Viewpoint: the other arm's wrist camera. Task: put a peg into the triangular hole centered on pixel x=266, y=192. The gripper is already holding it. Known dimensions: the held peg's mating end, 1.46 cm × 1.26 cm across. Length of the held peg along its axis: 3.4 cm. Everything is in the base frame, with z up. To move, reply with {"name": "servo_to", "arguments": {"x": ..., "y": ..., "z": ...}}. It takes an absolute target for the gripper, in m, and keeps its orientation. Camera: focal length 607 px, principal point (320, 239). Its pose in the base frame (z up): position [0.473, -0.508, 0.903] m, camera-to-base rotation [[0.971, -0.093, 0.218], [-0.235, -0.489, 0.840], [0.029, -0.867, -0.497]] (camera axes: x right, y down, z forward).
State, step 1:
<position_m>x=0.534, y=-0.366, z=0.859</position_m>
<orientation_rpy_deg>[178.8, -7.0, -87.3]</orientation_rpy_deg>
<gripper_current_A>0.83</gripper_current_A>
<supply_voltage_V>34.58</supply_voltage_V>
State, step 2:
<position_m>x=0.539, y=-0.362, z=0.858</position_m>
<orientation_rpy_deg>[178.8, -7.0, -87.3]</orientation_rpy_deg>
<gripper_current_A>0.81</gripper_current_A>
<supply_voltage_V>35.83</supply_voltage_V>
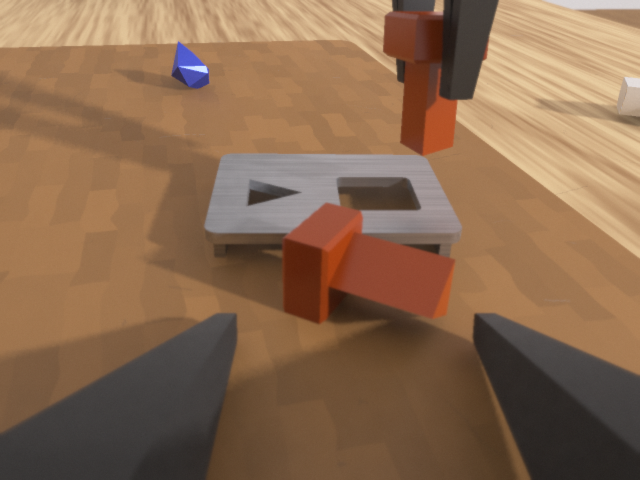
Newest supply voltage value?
35.83 V
